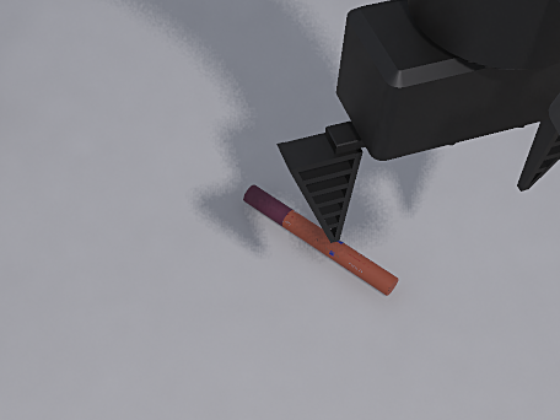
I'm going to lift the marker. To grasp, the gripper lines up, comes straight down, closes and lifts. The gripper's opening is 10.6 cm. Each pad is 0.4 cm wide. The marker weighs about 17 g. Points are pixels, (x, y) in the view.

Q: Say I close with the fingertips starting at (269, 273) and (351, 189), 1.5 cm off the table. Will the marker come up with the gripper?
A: No
